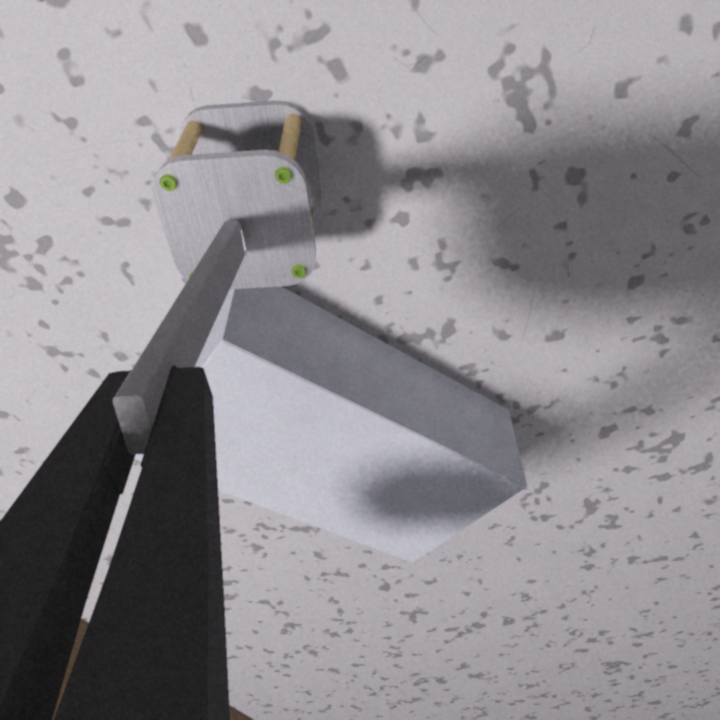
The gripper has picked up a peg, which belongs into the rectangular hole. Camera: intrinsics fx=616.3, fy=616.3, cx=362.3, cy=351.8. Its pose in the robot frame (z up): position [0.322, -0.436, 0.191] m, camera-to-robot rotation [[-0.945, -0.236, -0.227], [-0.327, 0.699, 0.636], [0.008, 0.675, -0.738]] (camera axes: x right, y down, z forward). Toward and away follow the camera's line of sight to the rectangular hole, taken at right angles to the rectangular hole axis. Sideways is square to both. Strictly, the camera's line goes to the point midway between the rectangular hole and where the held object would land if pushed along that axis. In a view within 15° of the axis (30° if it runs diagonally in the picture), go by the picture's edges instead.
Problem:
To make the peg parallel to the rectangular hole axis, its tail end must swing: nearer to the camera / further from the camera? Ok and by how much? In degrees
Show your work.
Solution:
If it were straight, the peg would be seen about 34° from end-on
It's seen about 21° from end-on
Its tail end leans 34 - 21 = 13° nearer to the camera, so its leading end points further from the camera
=> Further, 13 deg
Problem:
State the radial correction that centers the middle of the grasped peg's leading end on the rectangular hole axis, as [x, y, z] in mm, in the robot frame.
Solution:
[-0.2, 2.1, 0.0]
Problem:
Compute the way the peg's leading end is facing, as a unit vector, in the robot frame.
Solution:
[-0.07, 0.23, -0.97]
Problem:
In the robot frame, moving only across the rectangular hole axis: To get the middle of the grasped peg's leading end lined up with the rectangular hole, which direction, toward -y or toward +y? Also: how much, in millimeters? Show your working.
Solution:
Move to the right ≈ 0.2 mm, along [-1.00, 0.02, 0.00]
Move further from the camera ≈ 2.1 mm, along [0.02, 1.00, 0.00]
y: 0.2 × 0.02 + 2.1 × 1.0 = 2.1 mm
=> +y, 2.1 mm
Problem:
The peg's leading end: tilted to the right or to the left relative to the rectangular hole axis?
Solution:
Right
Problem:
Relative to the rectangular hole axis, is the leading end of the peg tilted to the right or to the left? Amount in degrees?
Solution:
Right, 4 deg
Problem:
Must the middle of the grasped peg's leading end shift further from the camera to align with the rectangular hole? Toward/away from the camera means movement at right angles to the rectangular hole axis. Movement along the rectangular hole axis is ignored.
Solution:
Yes
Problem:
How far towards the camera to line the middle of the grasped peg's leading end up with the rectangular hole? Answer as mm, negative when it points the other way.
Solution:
-2.1
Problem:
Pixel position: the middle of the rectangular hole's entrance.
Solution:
(234, 240)
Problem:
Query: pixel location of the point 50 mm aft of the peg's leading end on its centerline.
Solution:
(194, 315)
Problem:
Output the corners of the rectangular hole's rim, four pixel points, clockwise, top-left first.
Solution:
(221, 223), (239, 222), (247, 256), (230, 257)
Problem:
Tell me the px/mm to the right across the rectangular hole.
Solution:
3.6
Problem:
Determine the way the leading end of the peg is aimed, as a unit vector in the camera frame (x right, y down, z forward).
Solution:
[-0.01, -0.48, 0.88]
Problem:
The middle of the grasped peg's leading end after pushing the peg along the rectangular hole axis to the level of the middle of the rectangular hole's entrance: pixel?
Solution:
(235, 234)
